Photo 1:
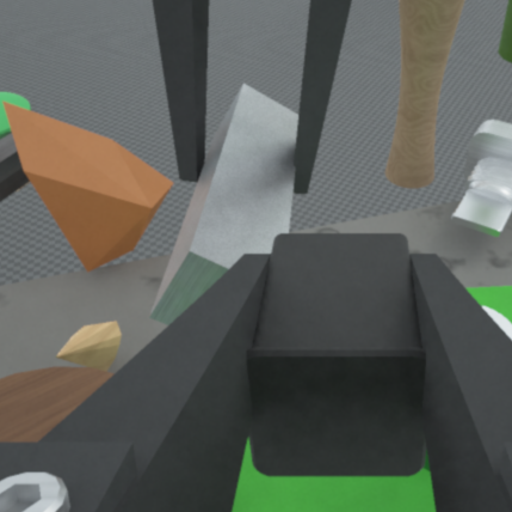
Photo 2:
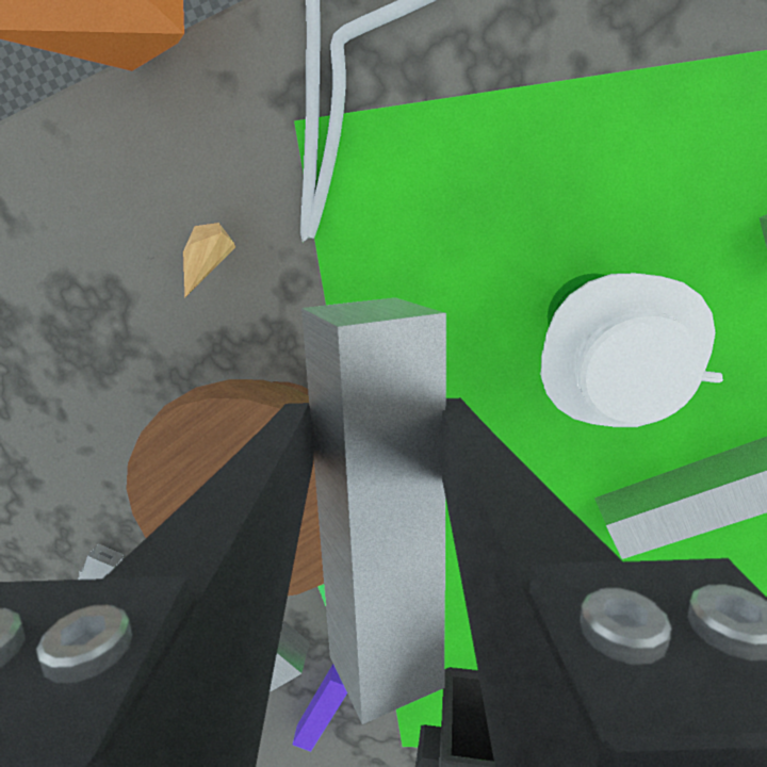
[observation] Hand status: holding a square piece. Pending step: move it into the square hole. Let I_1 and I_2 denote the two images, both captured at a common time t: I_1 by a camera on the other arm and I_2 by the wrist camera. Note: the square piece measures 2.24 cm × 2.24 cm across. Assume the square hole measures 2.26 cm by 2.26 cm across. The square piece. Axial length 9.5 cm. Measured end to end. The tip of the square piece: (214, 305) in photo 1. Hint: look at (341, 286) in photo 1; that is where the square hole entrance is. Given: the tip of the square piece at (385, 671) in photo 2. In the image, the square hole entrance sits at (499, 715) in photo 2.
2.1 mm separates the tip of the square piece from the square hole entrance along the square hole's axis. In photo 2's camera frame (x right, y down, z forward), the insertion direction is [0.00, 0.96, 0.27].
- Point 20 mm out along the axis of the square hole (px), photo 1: (343, 236)
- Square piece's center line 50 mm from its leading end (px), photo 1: (241, 191)
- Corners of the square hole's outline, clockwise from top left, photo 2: (453, 673), (541, 683), (555, 765), (451, 752)
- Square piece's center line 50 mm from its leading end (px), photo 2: (378, 502)
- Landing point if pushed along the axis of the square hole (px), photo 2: (385, 678)
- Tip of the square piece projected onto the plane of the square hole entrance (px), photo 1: (213, 311)
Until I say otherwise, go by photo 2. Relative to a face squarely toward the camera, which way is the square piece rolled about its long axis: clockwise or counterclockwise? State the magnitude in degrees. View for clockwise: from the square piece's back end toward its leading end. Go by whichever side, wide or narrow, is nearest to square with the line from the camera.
Counterclockwise, 23°
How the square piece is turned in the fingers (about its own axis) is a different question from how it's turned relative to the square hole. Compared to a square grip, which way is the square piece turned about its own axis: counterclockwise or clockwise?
Counterclockwise
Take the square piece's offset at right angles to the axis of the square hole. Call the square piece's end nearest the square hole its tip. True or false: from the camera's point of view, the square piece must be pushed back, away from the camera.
False
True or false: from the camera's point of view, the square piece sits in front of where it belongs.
False
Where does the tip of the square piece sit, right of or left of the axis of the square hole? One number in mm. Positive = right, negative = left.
-28.8
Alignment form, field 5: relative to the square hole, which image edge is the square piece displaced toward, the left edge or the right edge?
Left edge
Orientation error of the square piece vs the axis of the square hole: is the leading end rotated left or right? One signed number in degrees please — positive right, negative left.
2
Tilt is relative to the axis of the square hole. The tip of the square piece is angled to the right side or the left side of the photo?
It is angled to the right side.
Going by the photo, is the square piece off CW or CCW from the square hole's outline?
It's off 33° CCW.
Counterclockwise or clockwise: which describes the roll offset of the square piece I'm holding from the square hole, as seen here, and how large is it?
Counterclockwise, 33°.
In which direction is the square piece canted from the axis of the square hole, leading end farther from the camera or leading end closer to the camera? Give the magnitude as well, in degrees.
Farther, 3°
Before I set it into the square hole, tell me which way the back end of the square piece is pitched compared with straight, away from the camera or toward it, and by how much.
Toward the camera by 3°
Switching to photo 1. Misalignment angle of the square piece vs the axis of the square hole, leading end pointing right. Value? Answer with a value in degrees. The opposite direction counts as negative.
2
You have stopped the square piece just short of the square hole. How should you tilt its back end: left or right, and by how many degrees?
Right, 2°
